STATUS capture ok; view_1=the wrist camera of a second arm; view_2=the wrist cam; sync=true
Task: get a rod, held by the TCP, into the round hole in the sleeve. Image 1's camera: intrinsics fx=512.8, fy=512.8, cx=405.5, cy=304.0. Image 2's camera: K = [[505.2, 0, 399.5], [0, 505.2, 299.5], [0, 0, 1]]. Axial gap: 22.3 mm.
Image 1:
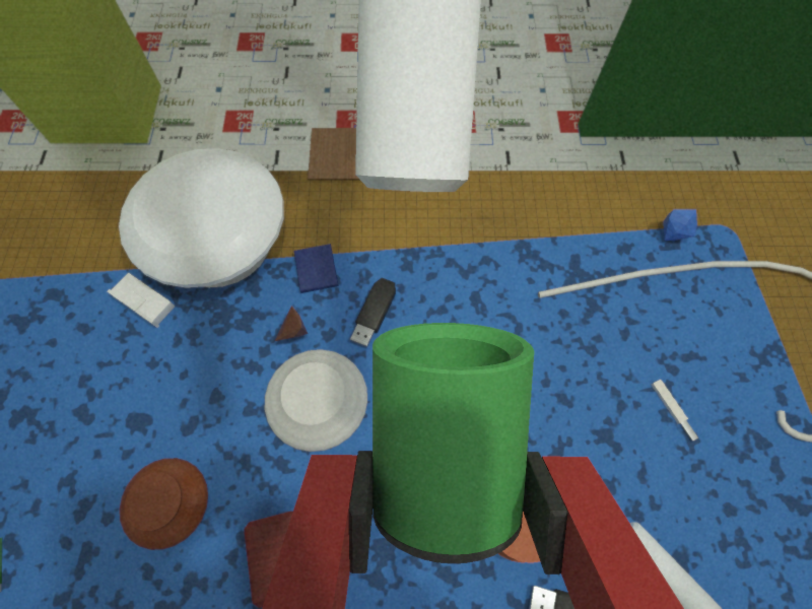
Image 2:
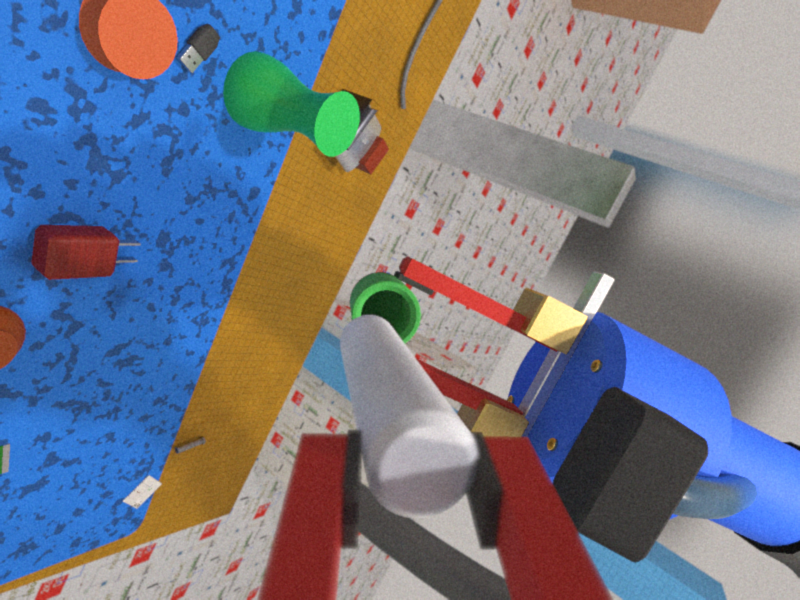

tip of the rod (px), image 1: [411, 189]
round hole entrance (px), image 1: [452, 343]
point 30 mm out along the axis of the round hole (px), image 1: [459, 132]
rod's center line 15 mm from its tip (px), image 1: [416, 81]
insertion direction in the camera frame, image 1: [-0.01, 0.97, 0.23]
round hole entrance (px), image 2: [386, 315]
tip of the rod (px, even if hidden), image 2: [367, 341]
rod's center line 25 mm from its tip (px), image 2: [378, 364]
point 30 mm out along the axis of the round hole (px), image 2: [396, 336]
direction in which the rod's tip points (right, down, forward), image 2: [-0.16, -0.15, 0.98]
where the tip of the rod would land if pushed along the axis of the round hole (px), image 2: [364, 325]
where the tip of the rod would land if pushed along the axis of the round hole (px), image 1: [409, 332]

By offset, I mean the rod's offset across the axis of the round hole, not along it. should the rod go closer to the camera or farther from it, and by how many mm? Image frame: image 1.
closer to the camera, 5.0 mm

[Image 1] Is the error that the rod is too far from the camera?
Yes

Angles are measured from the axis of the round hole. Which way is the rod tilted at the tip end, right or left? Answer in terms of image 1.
Left

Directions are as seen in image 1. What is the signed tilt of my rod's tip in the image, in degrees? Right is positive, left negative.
-2°

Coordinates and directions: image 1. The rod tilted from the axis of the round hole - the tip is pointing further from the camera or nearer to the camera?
further

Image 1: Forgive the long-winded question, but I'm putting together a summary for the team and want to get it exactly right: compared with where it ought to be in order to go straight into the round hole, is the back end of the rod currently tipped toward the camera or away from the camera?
Toward

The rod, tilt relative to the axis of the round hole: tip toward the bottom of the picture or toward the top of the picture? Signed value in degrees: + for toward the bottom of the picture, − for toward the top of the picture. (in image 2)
1

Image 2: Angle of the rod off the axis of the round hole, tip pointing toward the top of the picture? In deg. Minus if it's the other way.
-1
